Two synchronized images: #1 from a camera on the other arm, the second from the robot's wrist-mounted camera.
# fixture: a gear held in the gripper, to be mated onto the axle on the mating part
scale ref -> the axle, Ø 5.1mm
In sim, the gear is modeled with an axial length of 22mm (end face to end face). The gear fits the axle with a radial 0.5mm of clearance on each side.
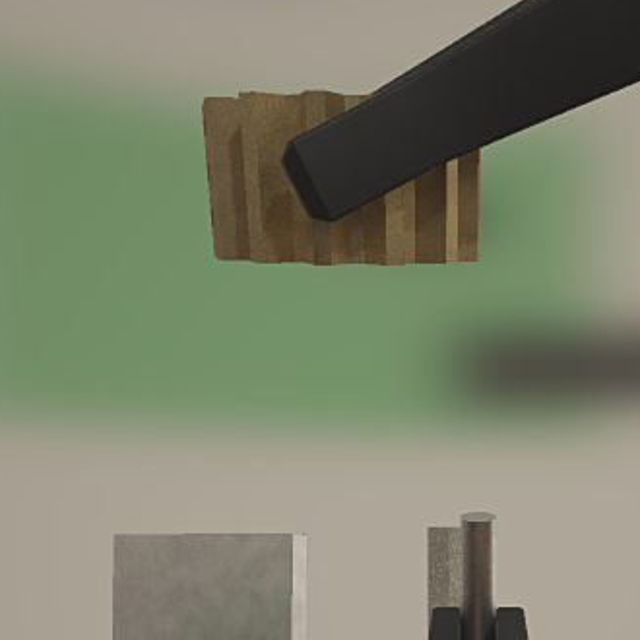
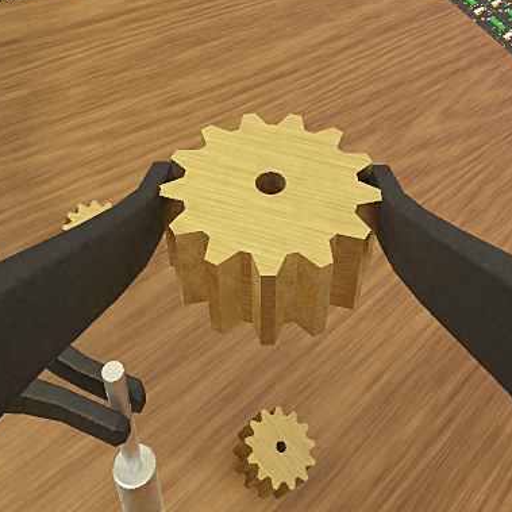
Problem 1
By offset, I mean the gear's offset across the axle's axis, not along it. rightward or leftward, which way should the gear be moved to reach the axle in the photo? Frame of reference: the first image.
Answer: rightward
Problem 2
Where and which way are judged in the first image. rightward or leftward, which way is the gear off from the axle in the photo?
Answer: leftward
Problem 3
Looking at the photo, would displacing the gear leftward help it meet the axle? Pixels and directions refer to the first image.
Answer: No
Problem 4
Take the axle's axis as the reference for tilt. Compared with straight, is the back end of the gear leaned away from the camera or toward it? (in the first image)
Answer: Toward the camera
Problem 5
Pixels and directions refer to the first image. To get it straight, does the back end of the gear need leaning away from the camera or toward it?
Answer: Away from the camera
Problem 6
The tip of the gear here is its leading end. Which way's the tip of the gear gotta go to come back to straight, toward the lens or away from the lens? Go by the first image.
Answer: Toward
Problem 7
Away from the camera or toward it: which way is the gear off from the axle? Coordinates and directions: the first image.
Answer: away
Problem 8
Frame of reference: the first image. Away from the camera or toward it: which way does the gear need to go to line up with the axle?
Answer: toward
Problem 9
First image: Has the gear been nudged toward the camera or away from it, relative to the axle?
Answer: Away from it
